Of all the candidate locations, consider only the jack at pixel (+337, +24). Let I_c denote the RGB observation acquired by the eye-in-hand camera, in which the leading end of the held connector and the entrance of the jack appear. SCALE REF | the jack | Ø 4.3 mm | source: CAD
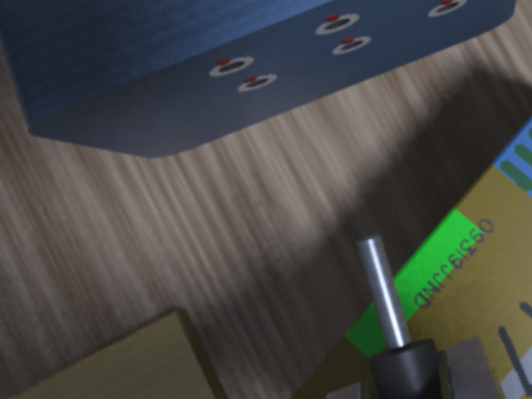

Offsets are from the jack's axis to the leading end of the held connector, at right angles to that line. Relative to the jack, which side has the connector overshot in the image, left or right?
Left

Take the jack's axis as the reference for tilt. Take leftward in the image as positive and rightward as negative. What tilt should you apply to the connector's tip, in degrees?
4°

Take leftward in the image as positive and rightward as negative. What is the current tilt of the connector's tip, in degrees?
-4°

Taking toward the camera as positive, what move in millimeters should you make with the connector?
7.9 mm

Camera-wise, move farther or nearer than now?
Nearer

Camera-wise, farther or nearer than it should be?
Farther
